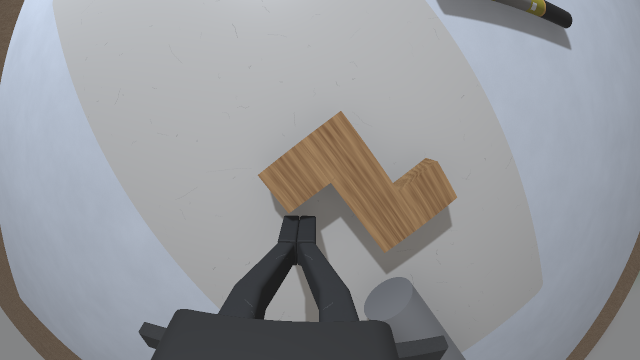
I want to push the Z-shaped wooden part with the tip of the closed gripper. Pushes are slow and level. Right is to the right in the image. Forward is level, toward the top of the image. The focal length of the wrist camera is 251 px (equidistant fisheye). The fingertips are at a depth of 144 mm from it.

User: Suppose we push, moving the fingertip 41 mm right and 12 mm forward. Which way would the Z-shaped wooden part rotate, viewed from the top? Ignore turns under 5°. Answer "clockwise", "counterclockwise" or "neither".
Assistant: counterclockwise

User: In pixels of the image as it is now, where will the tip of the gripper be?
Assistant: (372, 206)
